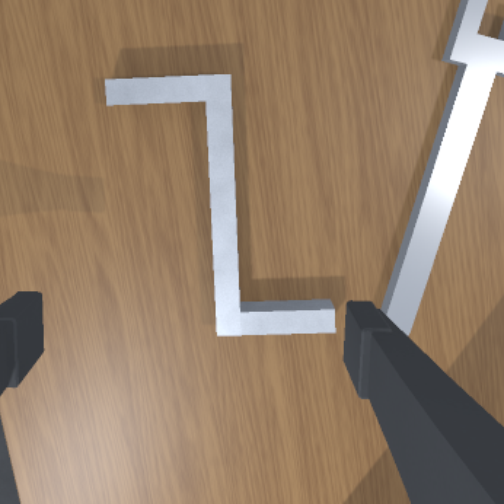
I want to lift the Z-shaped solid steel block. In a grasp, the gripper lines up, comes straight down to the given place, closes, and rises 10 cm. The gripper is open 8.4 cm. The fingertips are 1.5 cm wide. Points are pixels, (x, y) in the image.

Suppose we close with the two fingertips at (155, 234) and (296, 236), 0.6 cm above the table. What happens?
It's held firmly, and lifts cleanly.
